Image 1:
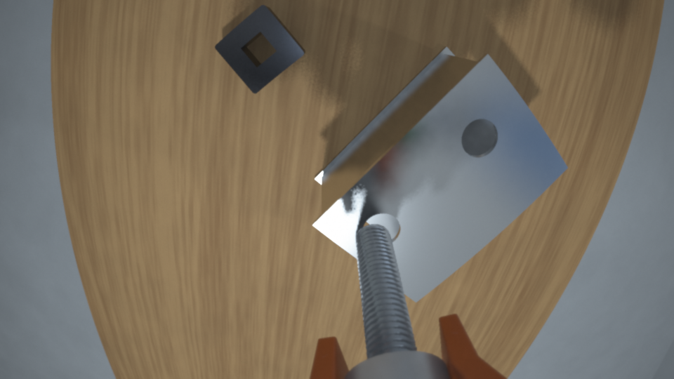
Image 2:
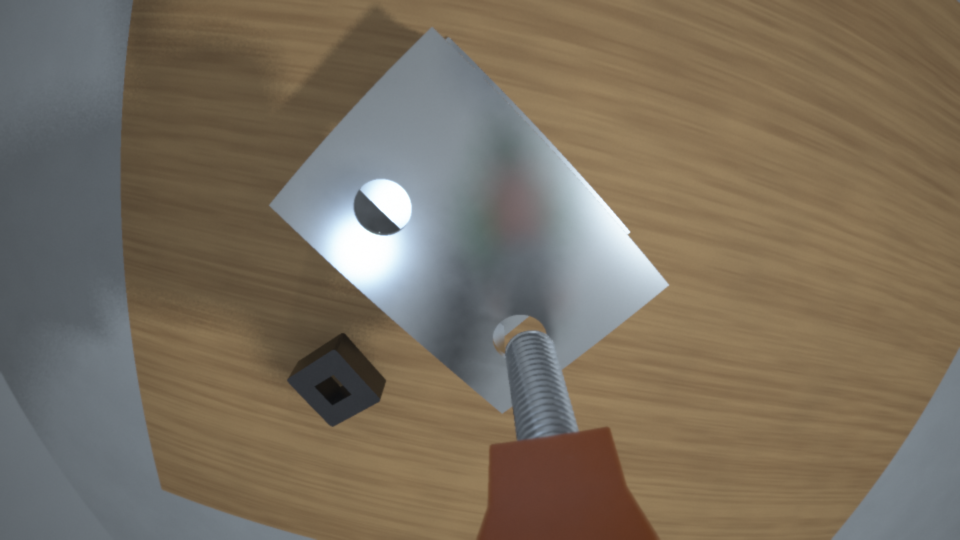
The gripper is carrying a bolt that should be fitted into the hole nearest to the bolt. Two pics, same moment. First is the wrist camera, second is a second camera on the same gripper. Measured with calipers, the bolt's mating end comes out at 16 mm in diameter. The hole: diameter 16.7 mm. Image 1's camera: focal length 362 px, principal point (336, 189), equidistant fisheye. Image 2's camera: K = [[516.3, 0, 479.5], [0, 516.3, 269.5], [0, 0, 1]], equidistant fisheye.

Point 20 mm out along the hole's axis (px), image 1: (389, 256)
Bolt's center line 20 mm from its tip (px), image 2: (538, 389)
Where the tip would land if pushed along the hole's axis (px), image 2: (529, 349)
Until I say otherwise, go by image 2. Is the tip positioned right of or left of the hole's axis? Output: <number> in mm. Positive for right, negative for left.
2.8
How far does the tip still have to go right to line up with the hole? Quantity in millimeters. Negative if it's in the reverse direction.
-2.8
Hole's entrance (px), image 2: (519, 338)
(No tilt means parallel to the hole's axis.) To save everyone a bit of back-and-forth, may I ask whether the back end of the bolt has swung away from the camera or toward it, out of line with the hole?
Away
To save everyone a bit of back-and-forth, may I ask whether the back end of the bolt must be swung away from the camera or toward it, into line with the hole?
Toward
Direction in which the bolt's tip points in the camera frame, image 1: [-0.02, -0.47, 0.88]
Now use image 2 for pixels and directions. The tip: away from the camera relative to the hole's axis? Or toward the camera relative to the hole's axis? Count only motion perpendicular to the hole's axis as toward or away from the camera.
Away
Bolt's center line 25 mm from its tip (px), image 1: (379, 276)
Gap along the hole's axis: 0.6 mm
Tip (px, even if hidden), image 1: (372, 238)
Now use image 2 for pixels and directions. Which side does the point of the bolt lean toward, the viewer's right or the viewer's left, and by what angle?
The viewer's left, 3°
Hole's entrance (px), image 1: (381, 230)
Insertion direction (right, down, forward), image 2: [0.03, -0.39, 0.92]
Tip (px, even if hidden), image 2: (530, 350)
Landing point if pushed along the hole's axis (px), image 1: (372, 237)
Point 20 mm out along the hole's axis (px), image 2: (522, 375)
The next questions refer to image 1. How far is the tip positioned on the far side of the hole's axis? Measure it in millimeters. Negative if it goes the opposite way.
2.4
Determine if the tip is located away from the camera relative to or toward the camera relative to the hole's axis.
Away
